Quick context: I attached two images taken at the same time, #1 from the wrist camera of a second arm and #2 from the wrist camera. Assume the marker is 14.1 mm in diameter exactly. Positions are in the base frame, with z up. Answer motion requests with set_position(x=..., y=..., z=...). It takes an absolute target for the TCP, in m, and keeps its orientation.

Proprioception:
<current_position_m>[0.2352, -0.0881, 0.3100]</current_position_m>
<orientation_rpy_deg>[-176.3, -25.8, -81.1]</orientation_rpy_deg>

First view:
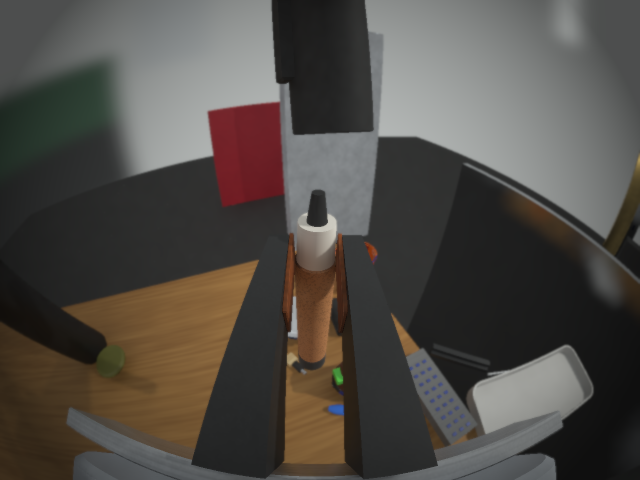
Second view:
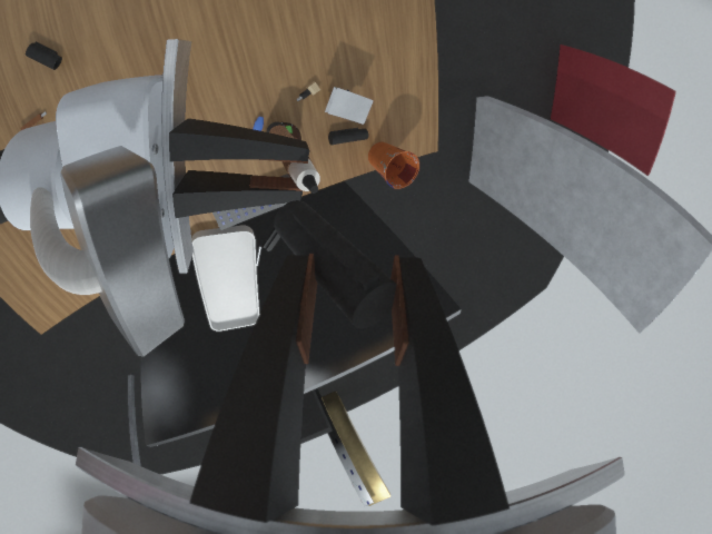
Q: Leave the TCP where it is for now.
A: set_position(x=0.2352, y=-0.0881, z=0.3100)
